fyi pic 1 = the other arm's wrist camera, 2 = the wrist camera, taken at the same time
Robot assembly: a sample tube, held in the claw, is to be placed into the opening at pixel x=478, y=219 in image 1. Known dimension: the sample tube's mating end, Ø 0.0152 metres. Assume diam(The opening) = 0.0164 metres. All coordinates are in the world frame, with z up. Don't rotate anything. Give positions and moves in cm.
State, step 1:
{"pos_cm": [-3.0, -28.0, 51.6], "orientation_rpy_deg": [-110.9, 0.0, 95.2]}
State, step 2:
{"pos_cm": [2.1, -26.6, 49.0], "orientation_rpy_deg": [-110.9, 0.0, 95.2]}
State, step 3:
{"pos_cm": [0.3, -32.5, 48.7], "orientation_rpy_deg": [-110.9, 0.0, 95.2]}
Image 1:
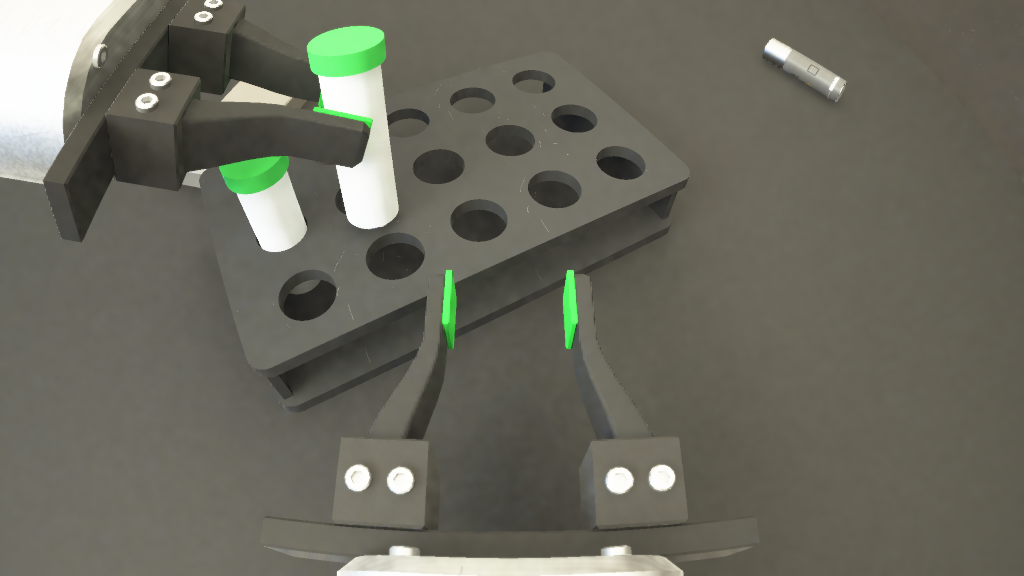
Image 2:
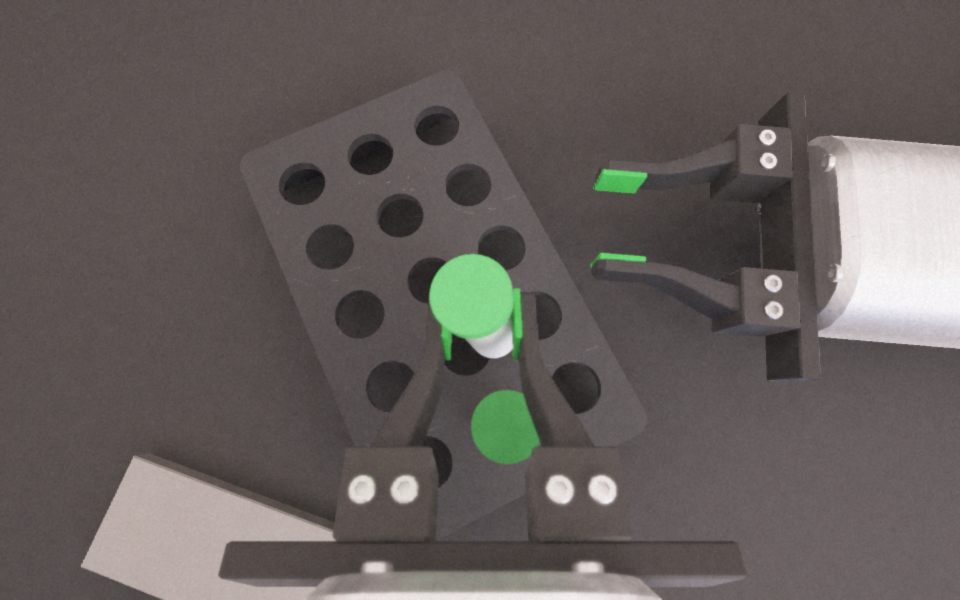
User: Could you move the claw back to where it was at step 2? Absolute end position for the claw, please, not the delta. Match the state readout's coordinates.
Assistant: [2.1, -26.6, 49.0]
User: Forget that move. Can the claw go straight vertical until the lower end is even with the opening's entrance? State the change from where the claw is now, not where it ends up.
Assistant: [0.0, 0.0, -0.2]
